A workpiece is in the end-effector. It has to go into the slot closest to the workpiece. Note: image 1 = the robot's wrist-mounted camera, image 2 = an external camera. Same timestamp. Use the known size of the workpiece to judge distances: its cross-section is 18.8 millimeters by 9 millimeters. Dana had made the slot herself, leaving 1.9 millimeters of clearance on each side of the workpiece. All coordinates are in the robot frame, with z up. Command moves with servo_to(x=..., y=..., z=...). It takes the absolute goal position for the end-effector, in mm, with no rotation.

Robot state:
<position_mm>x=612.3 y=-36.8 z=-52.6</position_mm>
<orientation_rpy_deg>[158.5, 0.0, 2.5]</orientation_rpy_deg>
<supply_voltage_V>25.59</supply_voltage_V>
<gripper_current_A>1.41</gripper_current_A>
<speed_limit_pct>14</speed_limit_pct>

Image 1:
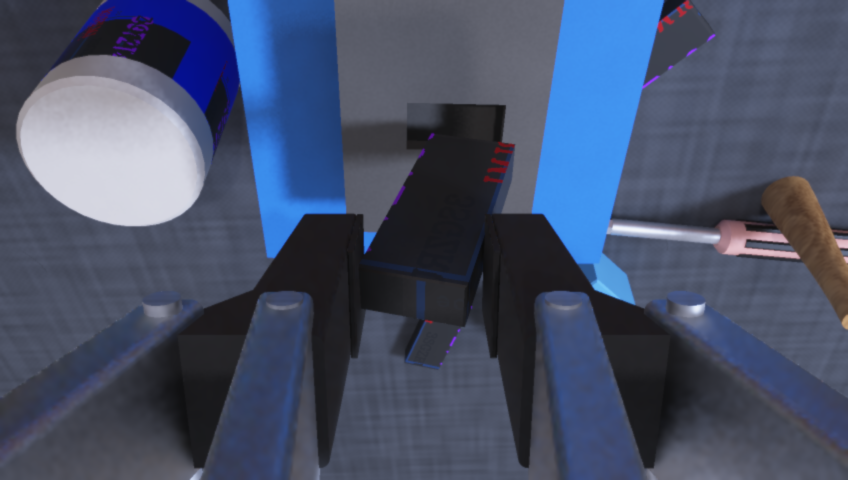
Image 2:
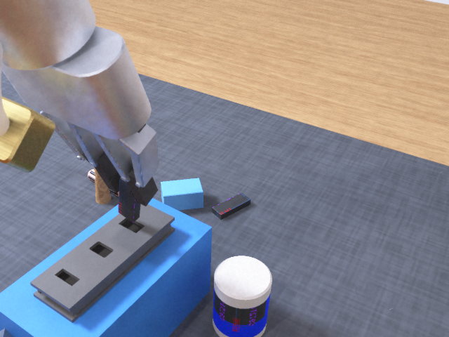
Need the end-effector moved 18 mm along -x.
servo_to(x=594.3, y=-36.8, z=-52.6)
